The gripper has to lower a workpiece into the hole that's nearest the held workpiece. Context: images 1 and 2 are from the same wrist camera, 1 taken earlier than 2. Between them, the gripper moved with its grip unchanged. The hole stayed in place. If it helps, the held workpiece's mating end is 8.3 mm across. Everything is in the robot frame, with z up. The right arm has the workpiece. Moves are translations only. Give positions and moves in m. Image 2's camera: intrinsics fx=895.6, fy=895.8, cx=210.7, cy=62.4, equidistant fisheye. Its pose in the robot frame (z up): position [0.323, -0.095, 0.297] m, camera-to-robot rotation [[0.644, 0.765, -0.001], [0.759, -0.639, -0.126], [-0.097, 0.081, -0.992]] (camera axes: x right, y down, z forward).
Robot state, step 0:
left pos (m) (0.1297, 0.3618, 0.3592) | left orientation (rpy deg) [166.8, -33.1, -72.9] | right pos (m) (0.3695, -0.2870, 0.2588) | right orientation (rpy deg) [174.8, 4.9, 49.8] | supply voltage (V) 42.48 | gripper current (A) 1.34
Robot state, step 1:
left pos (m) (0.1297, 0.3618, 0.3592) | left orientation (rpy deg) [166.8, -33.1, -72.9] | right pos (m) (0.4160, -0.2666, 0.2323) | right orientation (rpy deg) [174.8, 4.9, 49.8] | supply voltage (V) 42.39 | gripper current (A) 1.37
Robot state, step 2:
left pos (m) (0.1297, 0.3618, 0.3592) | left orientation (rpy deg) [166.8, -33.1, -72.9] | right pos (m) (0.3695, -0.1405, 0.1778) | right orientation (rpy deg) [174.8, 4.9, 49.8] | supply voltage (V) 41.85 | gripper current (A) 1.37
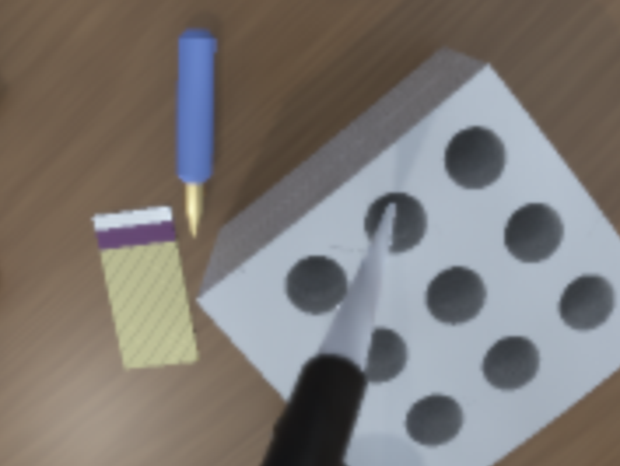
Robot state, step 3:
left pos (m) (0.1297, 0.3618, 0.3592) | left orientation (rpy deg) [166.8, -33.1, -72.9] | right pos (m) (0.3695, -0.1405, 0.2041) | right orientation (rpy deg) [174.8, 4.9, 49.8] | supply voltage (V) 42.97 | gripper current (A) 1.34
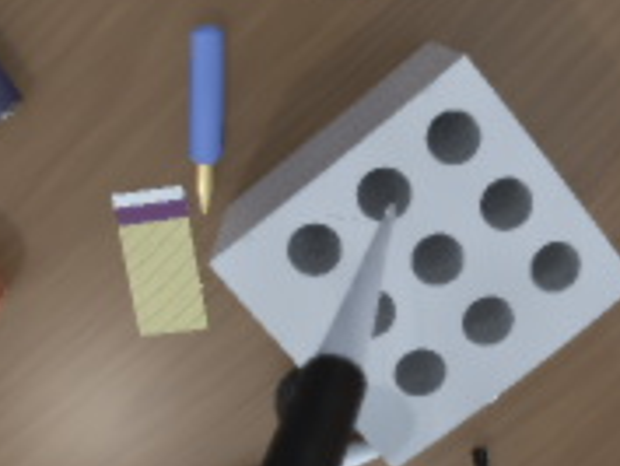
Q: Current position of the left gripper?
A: (0.1297, 0.3618, 0.3592)
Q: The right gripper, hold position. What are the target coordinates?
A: (0.3695, -0.1405, 0.2041)
